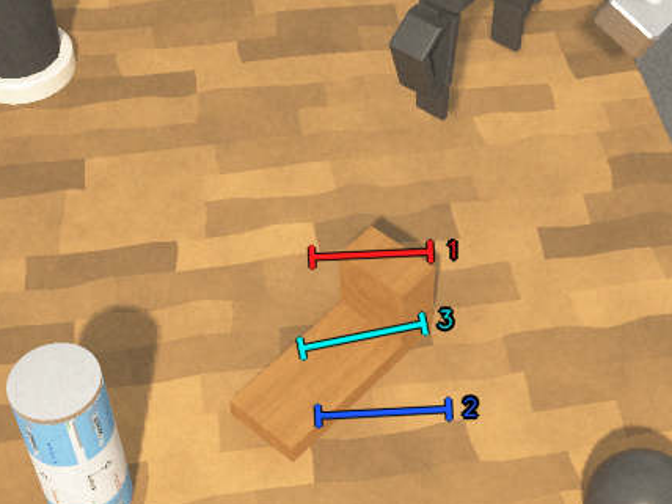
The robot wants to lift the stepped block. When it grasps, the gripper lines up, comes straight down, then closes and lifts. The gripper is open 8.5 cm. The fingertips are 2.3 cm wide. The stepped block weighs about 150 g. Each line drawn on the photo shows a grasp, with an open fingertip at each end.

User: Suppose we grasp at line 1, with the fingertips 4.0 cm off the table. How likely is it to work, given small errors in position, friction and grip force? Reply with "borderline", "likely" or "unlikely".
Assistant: unlikely
